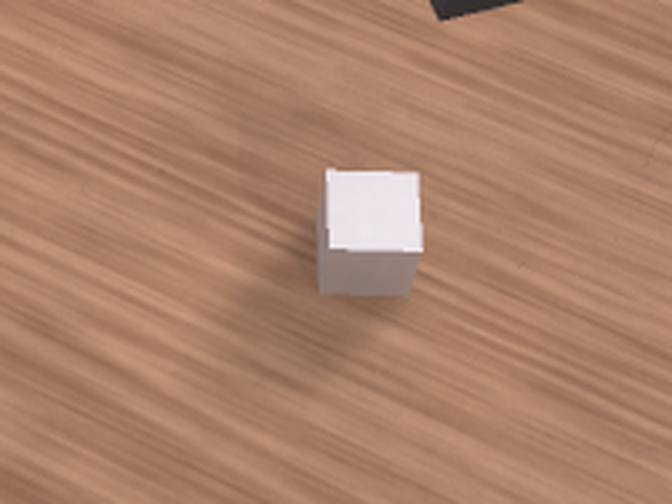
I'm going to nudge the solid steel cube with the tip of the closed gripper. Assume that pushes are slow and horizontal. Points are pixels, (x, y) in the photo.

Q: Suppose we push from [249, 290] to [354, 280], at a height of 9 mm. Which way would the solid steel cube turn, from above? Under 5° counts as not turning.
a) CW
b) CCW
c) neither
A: b
